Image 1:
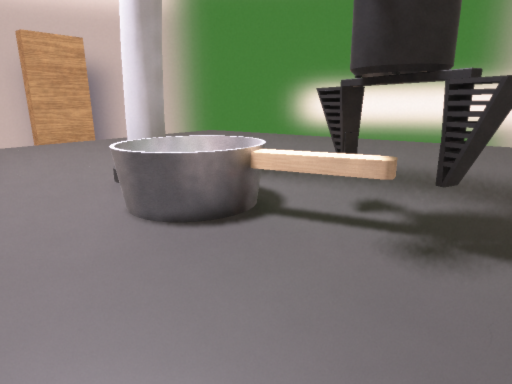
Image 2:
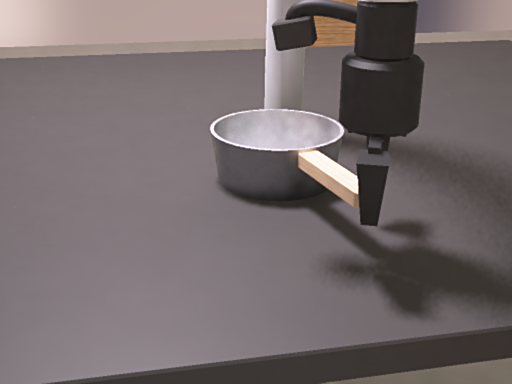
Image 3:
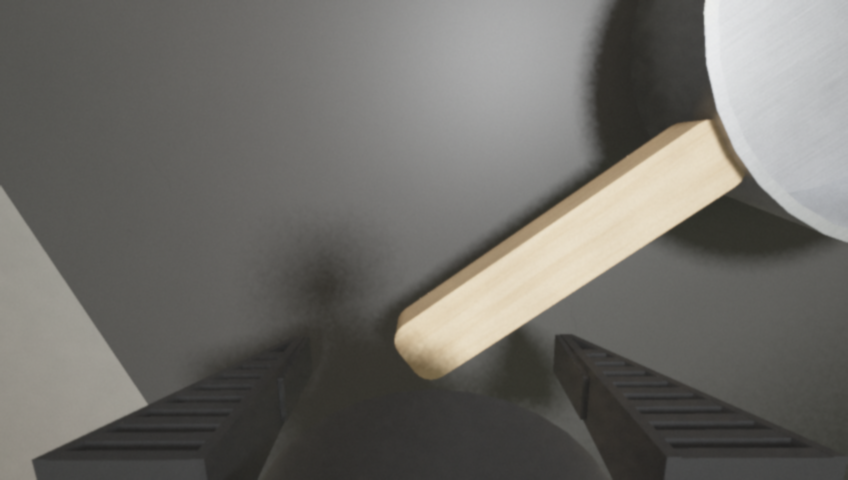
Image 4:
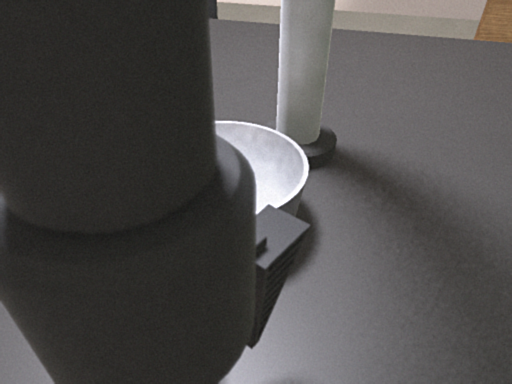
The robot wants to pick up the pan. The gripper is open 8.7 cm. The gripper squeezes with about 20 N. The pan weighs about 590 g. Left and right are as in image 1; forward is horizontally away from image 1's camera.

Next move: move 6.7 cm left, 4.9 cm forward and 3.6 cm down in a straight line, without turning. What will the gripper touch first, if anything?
The pan
